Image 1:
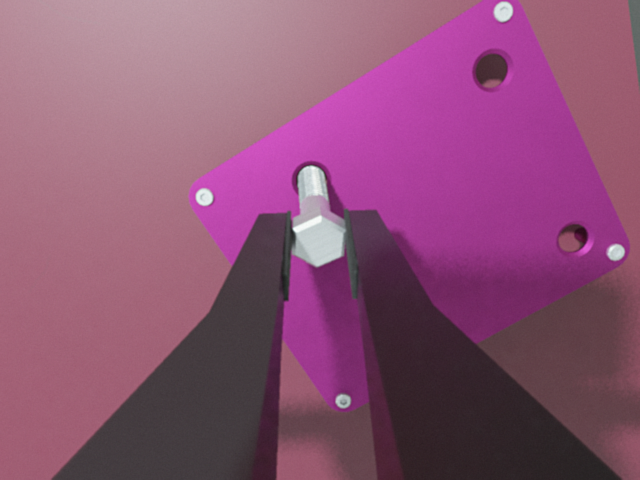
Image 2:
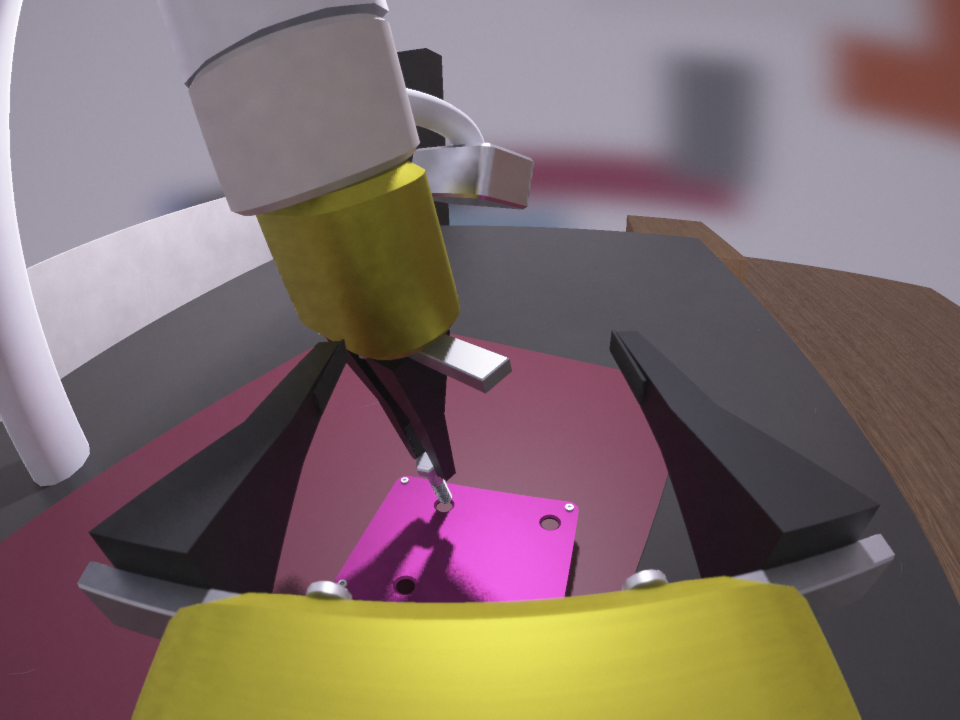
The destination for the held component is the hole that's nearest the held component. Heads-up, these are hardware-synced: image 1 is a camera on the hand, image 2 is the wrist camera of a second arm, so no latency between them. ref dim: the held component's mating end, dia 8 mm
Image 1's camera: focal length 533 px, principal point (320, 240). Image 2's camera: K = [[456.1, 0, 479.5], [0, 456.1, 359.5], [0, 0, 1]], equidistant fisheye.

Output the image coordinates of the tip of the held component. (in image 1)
(311, 178)
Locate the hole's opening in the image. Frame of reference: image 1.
(311, 180)
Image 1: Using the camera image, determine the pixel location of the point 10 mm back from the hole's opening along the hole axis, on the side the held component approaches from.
(311, 186)
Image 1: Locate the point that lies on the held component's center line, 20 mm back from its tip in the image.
(315, 210)
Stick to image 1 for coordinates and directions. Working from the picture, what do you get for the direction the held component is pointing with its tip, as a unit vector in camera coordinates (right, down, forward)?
[-0.06, -0.53, 0.85]
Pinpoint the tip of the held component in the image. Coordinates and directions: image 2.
(445, 498)
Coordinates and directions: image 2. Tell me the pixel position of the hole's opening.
(444, 504)
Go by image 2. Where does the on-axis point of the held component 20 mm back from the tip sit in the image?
(435, 478)
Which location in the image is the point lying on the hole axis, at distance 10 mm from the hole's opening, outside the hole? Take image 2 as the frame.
(442, 492)
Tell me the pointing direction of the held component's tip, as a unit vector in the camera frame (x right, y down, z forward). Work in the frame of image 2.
[0.21, 0.75, 0.63]
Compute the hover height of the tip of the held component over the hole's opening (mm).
4.1
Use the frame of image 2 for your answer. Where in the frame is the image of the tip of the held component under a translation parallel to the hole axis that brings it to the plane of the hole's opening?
(446, 503)
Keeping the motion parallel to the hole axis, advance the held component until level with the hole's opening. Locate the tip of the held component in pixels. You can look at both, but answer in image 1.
(311, 175)
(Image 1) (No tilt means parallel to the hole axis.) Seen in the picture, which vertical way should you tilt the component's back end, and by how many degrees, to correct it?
Up, 16°
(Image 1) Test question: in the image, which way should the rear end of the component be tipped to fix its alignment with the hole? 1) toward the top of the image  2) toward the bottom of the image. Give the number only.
1
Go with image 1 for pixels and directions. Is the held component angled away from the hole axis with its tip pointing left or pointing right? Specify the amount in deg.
2 deg left
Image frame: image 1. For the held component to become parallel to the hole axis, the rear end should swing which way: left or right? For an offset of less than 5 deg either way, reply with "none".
none
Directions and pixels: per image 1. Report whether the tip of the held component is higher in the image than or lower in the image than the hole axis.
higher
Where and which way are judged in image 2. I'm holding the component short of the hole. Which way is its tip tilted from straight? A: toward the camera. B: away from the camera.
B
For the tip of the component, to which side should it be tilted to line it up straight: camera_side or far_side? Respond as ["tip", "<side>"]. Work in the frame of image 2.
["tip", "camera_side"]
